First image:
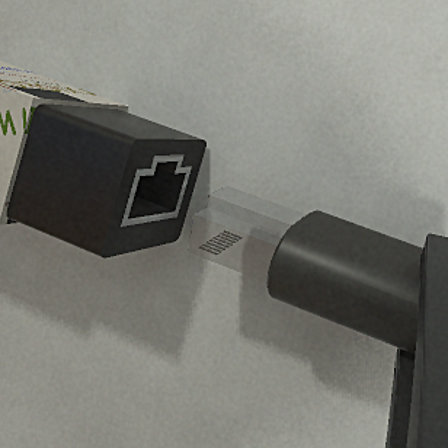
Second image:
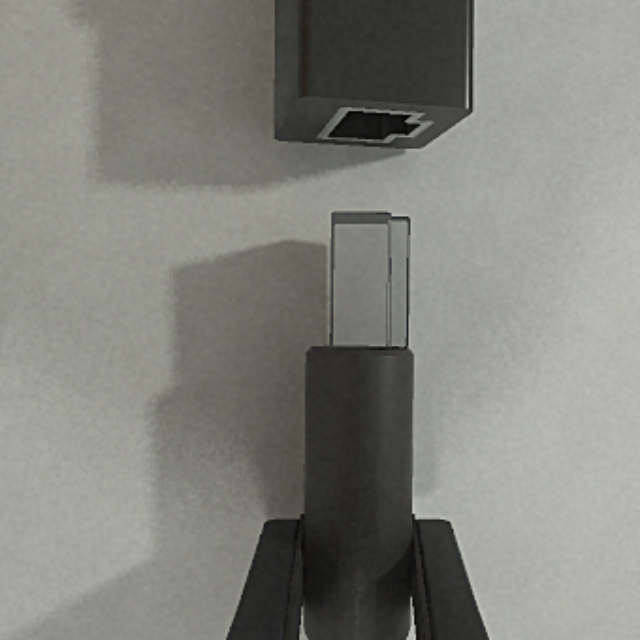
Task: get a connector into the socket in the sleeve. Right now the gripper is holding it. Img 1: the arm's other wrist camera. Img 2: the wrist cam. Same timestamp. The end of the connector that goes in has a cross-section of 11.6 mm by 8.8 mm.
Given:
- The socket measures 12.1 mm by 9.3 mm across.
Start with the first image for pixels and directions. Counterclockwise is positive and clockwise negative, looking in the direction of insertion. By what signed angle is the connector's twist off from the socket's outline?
+13.7°
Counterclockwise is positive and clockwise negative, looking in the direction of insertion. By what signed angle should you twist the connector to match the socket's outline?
-13.7°
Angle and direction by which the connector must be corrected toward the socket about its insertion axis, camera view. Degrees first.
13.7° clockwise
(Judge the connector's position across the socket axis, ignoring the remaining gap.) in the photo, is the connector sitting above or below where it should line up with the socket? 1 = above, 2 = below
2
